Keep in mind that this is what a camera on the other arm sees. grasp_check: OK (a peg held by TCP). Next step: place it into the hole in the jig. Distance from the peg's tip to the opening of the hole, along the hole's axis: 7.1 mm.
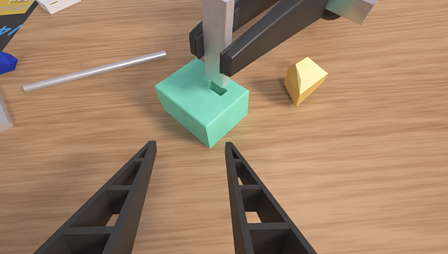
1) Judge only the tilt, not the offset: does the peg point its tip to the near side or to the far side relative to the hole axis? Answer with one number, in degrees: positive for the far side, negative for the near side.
5

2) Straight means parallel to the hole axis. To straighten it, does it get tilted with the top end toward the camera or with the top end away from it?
Top away

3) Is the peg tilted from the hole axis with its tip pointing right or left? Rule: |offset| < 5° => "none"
none

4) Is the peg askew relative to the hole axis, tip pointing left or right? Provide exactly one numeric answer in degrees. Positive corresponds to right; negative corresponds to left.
-4

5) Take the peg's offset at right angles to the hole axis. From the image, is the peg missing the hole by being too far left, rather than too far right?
No

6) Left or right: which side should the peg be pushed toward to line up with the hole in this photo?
left

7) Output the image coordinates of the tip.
(216, 79)

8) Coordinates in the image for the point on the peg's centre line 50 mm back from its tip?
(217, 7)

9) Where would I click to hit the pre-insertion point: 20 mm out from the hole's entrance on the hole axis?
(213, 64)

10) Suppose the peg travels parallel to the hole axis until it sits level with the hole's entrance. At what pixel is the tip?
(217, 87)
